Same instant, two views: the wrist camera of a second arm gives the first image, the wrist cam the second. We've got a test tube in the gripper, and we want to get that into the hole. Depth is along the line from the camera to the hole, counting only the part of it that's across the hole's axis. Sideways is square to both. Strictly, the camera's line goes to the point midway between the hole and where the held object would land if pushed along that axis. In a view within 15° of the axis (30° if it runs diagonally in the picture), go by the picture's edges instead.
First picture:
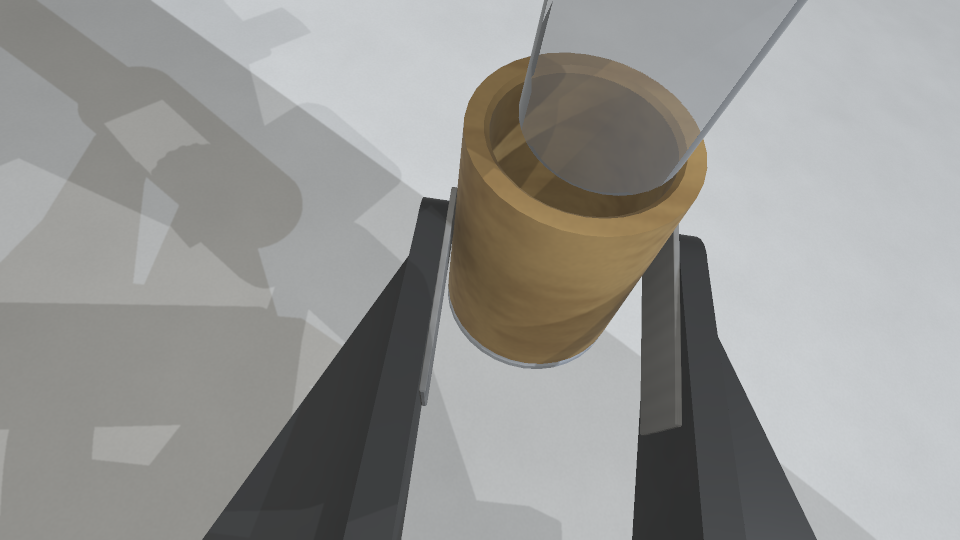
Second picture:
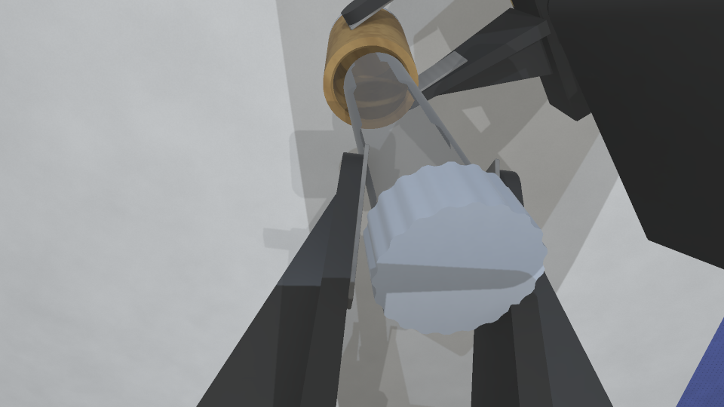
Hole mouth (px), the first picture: (586, 134)
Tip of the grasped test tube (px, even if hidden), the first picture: (602, 125)
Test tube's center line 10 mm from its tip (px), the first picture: (636, 54)
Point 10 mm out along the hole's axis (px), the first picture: (613, 61)
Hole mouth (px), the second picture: (370, 86)
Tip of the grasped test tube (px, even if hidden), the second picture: (375, 85)
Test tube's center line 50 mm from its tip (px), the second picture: (413, 171)
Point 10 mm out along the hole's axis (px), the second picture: (372, 100)
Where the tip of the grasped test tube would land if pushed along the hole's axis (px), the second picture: (375, 80)
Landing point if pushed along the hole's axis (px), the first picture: (593, 148)

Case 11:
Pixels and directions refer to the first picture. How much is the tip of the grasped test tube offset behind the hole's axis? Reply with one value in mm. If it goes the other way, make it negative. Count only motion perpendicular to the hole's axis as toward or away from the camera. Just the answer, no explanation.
-1.7

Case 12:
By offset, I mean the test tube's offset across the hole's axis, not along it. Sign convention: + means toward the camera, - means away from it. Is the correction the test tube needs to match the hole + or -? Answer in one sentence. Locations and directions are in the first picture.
The correction is -.

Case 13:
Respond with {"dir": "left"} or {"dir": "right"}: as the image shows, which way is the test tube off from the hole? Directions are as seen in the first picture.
{"dir": "right"}

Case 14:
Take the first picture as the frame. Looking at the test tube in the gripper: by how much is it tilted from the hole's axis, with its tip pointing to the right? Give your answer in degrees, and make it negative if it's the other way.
-2.5

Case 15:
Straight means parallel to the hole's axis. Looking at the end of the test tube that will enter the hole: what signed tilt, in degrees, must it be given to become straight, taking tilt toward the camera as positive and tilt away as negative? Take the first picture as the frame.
6.3°
